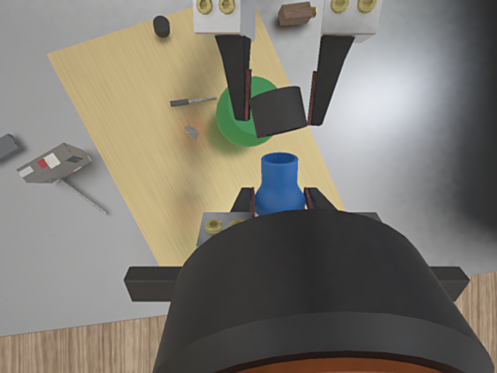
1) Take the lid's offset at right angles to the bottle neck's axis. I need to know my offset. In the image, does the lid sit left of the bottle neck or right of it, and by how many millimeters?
Right of it, 1.0 mm
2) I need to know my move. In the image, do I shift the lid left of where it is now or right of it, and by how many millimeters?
Left of it, 1.0 mm
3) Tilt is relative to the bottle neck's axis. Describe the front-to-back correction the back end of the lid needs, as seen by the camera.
Leaning toward the camera
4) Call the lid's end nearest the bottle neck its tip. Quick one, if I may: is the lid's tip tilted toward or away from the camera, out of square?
Toward
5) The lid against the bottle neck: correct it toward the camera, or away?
toward the camera
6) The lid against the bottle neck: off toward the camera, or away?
away
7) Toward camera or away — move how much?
4.2 mm toward the camera.
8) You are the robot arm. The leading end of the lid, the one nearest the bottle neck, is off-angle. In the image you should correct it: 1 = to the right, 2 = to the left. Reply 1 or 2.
2
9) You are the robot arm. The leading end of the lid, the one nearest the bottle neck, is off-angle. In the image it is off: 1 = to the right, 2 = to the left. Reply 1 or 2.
1
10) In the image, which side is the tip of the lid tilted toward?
Right
